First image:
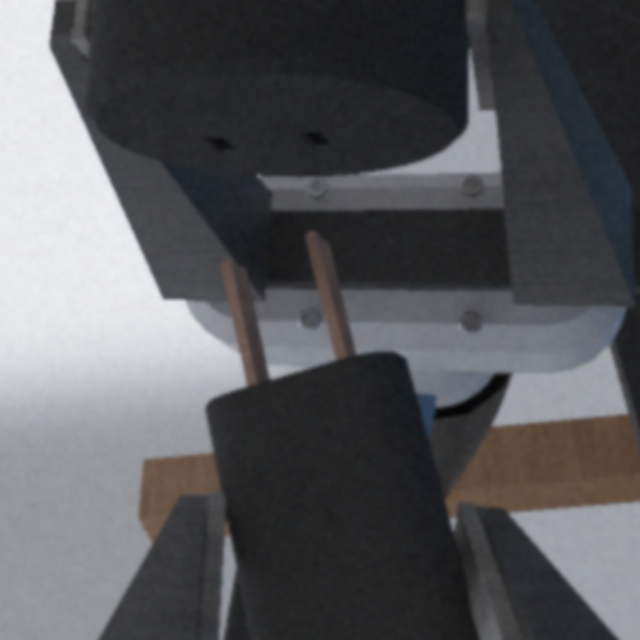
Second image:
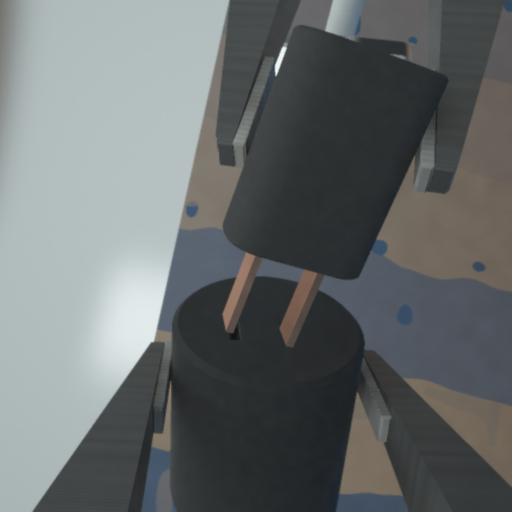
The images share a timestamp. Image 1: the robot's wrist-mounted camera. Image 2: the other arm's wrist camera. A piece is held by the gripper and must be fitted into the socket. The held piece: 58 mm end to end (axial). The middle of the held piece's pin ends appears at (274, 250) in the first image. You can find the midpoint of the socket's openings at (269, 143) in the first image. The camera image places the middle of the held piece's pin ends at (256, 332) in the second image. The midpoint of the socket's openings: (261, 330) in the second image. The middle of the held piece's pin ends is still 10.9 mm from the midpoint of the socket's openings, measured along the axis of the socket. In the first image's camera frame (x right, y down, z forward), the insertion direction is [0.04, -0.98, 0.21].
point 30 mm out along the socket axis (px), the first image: (259, 382)
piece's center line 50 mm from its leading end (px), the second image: (353, 95)
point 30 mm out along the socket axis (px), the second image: (271, 214)
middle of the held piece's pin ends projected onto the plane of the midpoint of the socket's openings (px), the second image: (252, 375)
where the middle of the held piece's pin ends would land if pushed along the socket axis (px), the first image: (277, 174)
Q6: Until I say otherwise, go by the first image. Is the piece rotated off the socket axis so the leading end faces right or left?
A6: left
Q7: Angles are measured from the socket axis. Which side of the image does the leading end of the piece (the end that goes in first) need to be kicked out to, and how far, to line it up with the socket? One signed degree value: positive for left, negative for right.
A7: -15°
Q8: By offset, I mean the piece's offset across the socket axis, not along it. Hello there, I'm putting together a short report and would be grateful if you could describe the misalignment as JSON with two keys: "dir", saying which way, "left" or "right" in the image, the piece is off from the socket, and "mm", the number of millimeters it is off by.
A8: {"dir": "right", "mm": 1.2}
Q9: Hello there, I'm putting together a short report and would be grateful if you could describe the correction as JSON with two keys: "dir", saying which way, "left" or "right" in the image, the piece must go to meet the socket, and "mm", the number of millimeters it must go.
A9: {"dir": "left", "mm": 1.2}
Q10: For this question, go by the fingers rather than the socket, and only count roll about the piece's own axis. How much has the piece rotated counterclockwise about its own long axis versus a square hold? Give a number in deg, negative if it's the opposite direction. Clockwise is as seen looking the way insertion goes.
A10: 22
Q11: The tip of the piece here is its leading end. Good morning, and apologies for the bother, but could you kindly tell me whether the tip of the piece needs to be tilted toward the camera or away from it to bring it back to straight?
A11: Toward
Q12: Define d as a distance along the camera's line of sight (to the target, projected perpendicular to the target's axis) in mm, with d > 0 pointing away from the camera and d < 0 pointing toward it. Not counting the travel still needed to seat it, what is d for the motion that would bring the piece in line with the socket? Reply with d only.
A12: -16.3
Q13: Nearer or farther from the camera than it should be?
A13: farther
